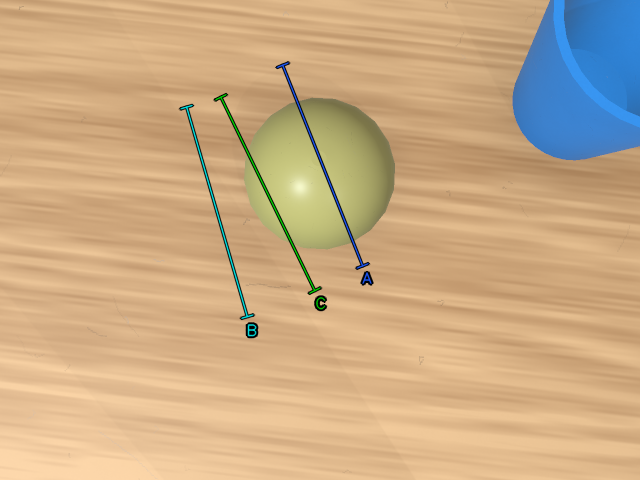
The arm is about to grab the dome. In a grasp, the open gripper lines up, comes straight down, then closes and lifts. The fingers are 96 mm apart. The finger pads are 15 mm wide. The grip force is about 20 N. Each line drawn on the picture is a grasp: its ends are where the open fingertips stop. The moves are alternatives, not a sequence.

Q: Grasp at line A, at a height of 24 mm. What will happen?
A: It slips out of the fingers as they lift.

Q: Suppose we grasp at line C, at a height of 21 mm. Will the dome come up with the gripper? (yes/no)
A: no
